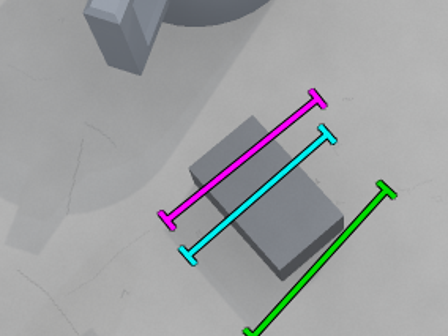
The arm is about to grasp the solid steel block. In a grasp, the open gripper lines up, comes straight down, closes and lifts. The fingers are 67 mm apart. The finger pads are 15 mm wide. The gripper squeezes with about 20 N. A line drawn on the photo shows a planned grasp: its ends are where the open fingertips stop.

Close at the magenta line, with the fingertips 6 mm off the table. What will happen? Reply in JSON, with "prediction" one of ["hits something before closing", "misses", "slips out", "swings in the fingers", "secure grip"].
{"prediction": "secure grip"}
